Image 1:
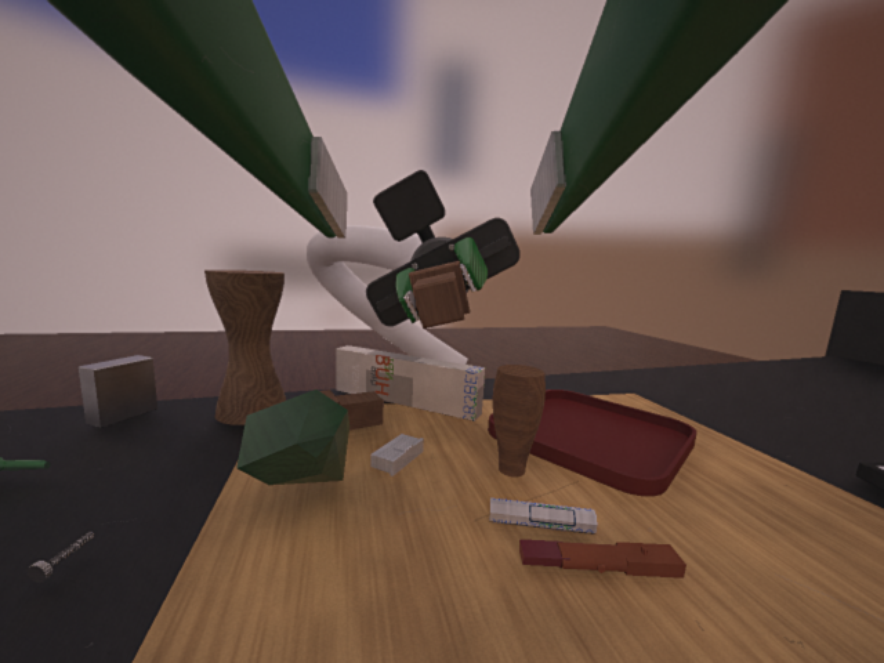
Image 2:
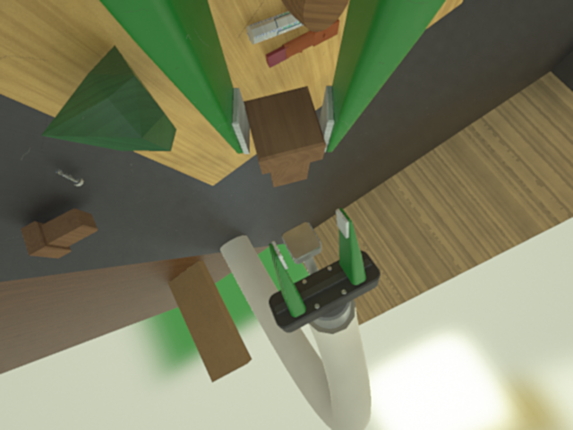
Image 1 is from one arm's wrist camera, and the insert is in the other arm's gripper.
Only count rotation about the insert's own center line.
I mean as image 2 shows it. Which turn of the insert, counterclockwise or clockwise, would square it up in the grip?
Clockwise

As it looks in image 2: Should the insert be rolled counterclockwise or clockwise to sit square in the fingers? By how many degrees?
14 deg clockwise

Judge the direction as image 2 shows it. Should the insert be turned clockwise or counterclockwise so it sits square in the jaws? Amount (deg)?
14 deg clockwise

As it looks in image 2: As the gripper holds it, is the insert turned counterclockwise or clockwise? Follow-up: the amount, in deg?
14 deg counterclockwise

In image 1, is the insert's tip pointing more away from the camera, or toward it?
Toward
